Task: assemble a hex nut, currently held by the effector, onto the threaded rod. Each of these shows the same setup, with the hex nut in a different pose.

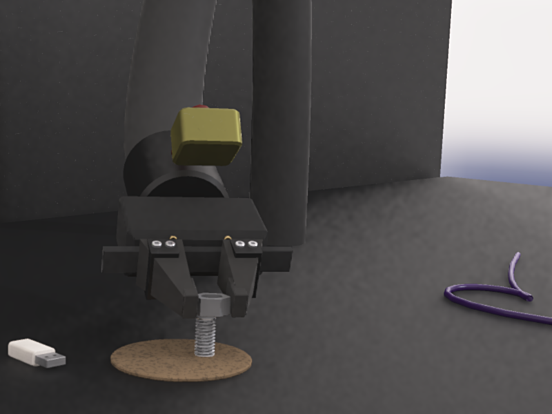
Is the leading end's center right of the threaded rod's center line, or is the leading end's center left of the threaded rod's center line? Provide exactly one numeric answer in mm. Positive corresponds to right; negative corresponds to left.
3
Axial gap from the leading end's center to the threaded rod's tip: 2 mm

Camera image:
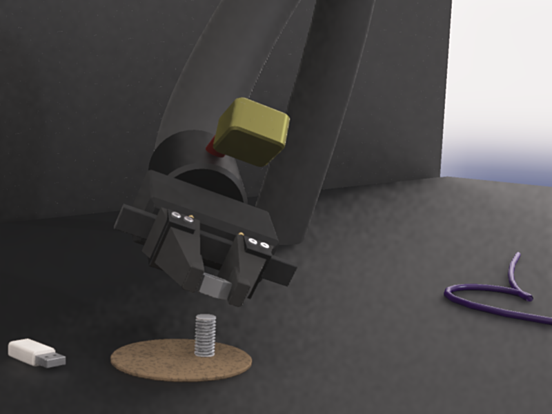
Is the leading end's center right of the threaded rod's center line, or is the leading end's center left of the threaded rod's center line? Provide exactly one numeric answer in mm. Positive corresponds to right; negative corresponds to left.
1
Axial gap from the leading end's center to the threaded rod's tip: 12 mm

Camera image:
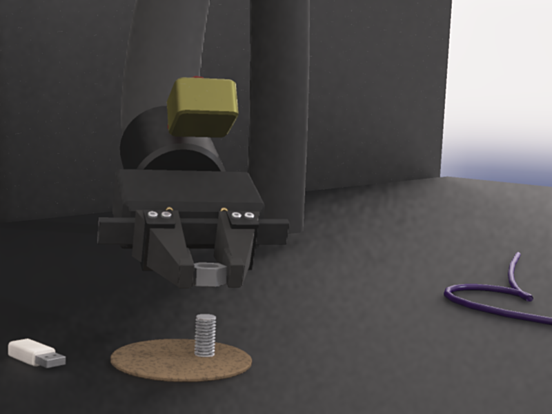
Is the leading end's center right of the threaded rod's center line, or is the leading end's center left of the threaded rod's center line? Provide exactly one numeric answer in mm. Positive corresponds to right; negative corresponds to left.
0
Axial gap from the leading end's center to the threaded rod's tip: 20 mm

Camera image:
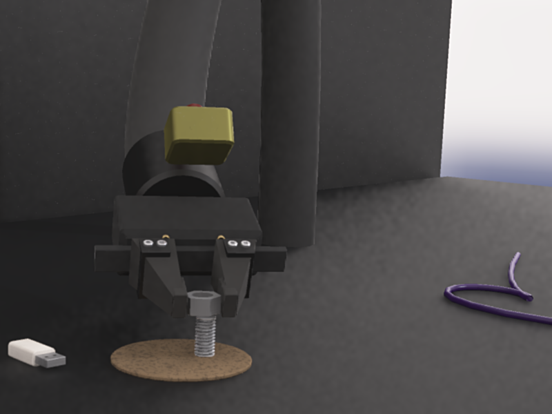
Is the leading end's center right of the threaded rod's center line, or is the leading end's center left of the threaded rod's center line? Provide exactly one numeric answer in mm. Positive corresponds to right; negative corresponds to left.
-2
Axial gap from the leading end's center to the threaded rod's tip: 3 mm

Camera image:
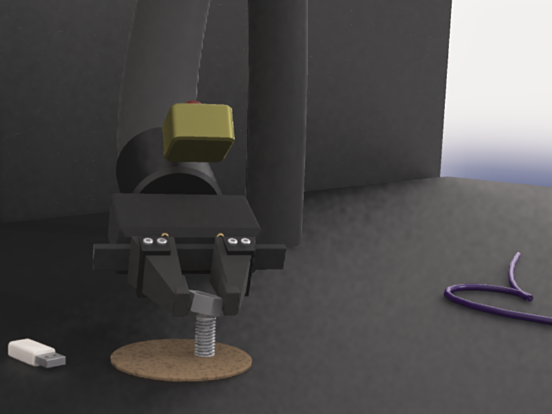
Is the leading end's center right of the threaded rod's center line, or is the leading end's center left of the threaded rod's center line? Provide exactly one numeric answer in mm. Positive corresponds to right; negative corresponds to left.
-3
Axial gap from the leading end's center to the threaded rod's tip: 4 mm

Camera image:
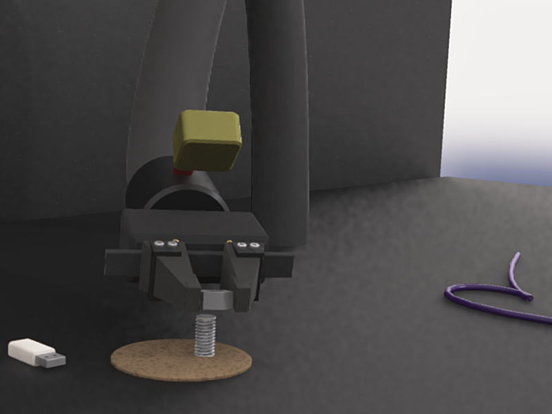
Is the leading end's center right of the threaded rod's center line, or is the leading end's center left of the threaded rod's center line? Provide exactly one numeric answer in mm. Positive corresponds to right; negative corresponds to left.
5
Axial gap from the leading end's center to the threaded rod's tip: 5 mm

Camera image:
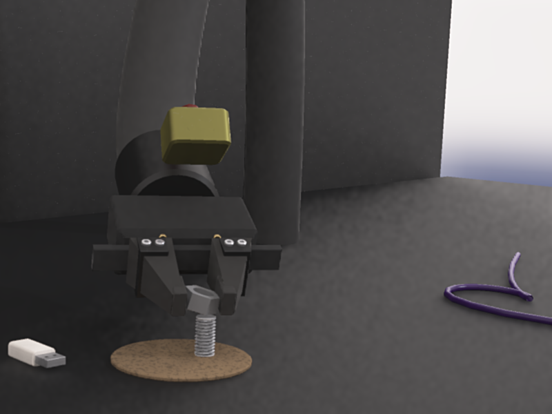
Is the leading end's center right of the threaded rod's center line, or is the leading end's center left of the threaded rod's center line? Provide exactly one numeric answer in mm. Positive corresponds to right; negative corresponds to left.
-5
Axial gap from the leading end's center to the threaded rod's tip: 4 mm
